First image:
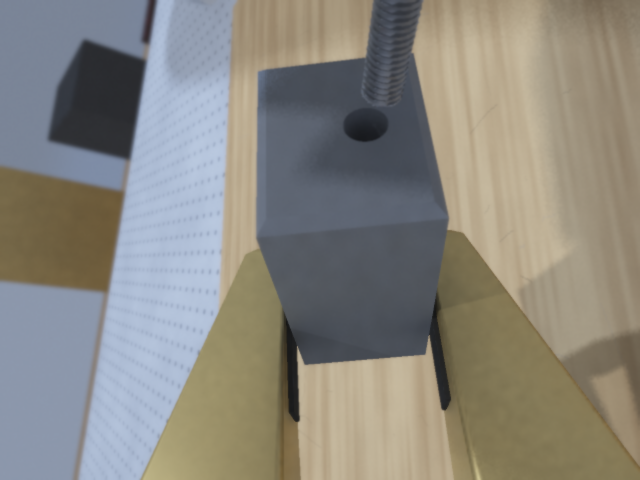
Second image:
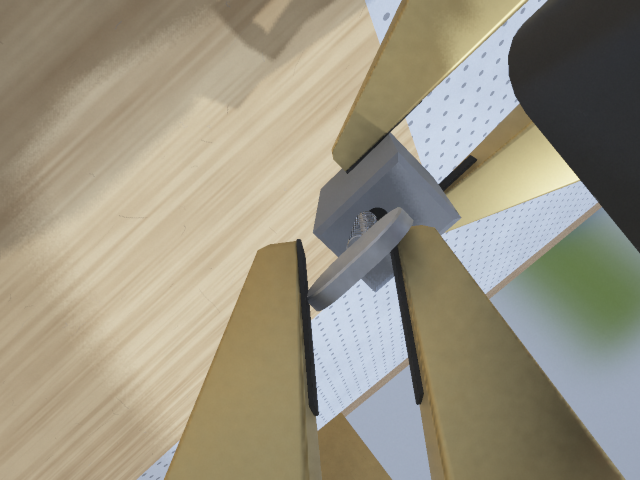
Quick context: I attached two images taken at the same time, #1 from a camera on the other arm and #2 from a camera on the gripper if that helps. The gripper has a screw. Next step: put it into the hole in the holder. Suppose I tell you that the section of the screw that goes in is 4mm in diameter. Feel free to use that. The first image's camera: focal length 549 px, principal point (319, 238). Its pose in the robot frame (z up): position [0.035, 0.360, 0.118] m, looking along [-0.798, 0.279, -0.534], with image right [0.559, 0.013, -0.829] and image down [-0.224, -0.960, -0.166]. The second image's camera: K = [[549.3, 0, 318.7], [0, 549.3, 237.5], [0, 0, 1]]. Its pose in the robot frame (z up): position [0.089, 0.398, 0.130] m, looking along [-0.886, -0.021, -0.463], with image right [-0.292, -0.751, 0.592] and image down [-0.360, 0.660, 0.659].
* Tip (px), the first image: (381, 93)
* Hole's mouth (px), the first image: (365, 124)
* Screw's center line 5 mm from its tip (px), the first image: (388, 51)
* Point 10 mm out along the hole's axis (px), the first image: (361, 39)
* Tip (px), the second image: (366, 221)
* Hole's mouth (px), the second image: (377, 219)
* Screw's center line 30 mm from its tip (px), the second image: (356, 264)
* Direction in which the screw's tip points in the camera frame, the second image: [0.13, -0.21, 0.97]
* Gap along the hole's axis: 2.5 mm
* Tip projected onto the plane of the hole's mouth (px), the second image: (365, 217)
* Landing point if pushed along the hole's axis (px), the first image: (381, 113)
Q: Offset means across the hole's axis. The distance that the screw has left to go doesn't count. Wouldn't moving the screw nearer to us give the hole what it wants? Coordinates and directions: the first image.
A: Yes
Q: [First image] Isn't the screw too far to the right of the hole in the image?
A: Yes
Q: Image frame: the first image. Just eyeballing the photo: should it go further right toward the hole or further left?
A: It should go further left.
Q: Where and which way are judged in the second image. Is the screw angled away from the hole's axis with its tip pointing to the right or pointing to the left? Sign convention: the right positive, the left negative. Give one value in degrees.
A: 3
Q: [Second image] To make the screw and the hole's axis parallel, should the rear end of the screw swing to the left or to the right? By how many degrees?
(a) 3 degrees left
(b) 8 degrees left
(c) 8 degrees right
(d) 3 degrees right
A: d
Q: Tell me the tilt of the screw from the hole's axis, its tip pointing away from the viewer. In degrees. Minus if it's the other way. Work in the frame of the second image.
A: 7
